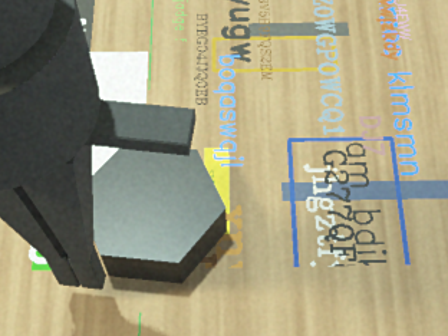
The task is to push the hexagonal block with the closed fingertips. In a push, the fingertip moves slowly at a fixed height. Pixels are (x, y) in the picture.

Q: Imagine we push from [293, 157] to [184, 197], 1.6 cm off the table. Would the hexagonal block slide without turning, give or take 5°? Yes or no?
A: Yes
